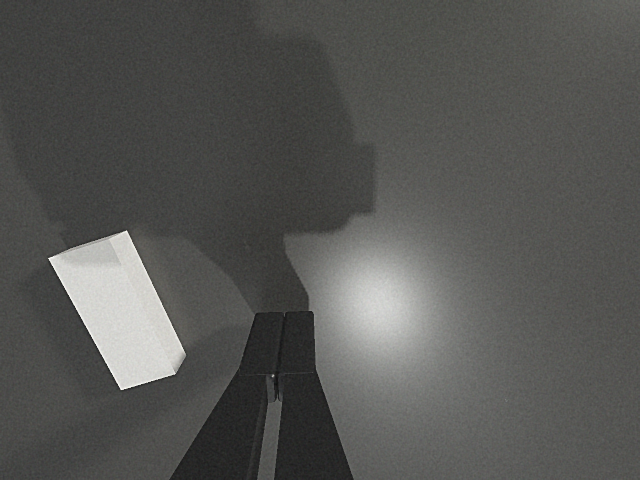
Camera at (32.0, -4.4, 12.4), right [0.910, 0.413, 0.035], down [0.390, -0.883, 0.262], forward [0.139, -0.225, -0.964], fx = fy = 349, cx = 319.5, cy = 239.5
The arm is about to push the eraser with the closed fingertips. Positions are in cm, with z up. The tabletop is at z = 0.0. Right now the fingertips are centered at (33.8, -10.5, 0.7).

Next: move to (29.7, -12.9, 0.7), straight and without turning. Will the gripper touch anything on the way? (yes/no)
yes

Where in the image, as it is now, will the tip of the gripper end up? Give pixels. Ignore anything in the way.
(156, 337)

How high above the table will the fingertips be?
0.7 cm

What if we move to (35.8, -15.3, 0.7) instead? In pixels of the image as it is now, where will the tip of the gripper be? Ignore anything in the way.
(284, 436)

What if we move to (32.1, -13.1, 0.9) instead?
(215, 365)

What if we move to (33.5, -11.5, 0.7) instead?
(266, 340)

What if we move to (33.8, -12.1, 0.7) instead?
(268, 356)
